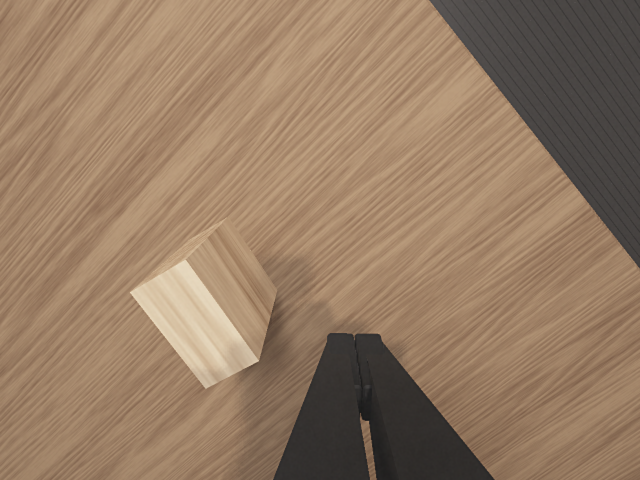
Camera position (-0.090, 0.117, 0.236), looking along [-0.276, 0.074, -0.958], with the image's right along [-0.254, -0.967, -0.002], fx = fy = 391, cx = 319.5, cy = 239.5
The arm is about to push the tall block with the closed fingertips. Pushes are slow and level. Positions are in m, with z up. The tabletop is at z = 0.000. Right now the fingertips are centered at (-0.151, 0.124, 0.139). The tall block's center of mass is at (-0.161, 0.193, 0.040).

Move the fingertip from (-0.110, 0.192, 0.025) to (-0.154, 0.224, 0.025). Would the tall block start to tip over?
No.

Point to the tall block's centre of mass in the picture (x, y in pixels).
(218, 291)
